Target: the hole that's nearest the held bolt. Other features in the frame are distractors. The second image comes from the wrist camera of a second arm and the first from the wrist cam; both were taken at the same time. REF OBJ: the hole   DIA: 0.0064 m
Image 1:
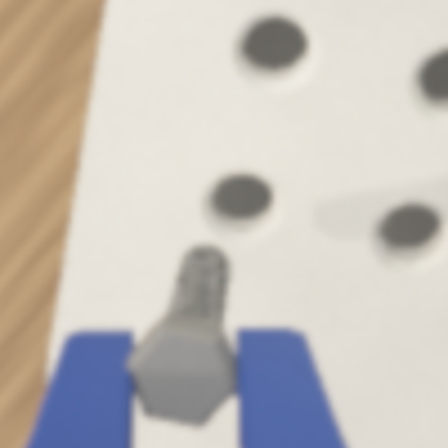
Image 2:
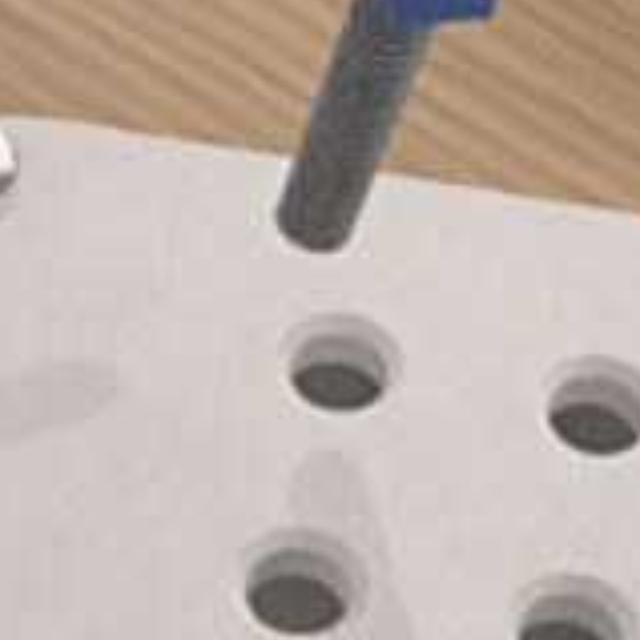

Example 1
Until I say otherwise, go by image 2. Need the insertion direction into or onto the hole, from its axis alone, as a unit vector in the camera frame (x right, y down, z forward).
[-0.06, 0.51, 0.86]
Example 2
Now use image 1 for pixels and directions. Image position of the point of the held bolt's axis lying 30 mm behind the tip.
[182, 374]
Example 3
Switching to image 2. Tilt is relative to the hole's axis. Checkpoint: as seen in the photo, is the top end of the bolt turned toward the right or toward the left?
right
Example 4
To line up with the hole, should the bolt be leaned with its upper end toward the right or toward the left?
Its upper end should be leaned toward the left.
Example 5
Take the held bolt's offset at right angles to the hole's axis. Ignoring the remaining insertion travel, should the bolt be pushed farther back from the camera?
No.
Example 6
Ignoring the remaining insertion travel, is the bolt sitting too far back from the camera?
Yes.
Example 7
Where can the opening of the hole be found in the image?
[339, 363]
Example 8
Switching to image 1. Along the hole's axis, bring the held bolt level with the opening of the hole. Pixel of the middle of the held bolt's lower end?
[207, 228]
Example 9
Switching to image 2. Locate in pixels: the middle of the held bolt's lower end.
[312, 226]
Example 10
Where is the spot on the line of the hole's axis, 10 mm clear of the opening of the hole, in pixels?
[355, 253]
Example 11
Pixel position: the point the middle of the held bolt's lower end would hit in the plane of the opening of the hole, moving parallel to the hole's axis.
[300, 319]
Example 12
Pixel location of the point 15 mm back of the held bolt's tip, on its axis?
[385, 36]
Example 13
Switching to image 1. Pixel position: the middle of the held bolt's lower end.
[205, 266]
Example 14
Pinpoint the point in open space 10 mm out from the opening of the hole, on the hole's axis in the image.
[242, 252]
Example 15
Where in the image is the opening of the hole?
[242, 207]
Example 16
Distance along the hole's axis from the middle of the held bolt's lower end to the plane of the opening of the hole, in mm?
8.5 mm
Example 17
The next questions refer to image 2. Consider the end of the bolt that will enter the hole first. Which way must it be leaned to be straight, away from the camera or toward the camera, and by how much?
Away from the camera, 3.8°
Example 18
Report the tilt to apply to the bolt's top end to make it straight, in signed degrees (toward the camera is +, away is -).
+3.8°
